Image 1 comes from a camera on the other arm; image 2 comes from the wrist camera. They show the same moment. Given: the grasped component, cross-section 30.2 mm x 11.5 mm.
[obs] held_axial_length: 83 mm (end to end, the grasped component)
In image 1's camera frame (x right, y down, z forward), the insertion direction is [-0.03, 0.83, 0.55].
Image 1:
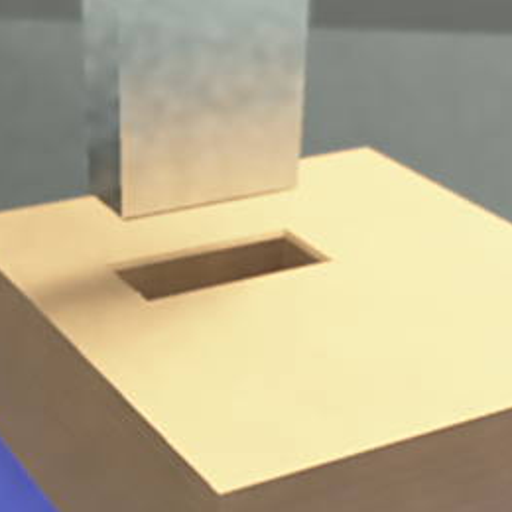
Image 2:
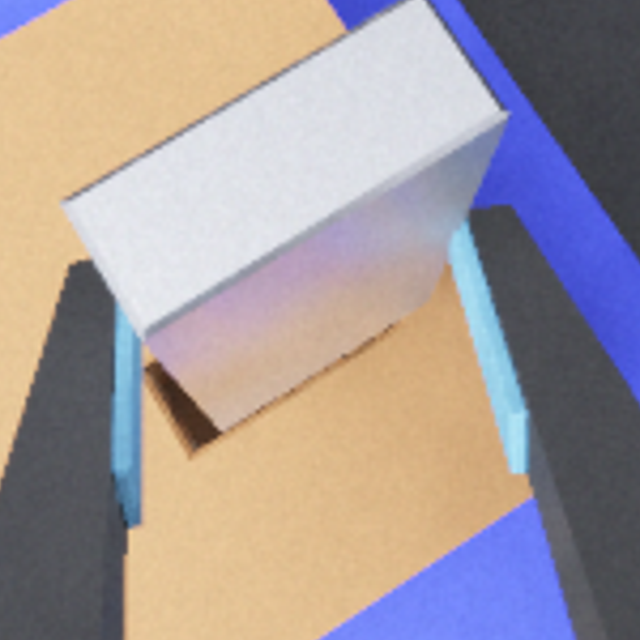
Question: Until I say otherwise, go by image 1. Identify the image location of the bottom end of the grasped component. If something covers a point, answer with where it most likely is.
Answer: [194, 193]
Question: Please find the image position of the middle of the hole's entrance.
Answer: [220, 262]
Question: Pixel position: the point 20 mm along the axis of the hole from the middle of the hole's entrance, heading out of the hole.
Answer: [223, 139]
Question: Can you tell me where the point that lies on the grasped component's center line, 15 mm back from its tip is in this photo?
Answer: [195, 96]
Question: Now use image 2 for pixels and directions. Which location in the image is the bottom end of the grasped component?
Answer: [302, 327]
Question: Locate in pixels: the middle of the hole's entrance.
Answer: [271, 344]
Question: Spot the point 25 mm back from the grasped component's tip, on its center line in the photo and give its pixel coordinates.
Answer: [299, 294]
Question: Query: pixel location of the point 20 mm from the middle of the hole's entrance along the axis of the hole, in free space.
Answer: [266, 321]
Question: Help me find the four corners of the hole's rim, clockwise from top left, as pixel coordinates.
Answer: [142, 366], [346, 240], [399, 322], [193, 452]
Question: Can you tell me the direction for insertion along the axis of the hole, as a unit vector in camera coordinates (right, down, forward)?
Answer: [-0.01, 0.28, 0.96]
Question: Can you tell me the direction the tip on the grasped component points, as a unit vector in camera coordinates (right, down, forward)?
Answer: [-0.01, 0.28, 0.96]
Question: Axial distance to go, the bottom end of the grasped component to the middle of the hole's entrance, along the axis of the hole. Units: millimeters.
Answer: 12 mm
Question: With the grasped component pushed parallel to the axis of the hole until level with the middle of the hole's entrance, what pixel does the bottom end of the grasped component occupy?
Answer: [303, 340]
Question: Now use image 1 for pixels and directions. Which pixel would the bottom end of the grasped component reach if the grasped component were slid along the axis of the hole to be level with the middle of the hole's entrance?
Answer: [193, 262]
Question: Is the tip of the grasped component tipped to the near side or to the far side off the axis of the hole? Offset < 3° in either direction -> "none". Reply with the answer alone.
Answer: none
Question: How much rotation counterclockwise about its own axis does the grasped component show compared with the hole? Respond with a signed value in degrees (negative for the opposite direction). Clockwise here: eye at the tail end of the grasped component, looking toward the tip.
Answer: 0
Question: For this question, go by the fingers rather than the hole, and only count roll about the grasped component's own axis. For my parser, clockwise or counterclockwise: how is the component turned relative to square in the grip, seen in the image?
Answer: counterclockwise
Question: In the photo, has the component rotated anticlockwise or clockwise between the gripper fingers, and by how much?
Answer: It has rotated 24° anticlockwise between the fingers.
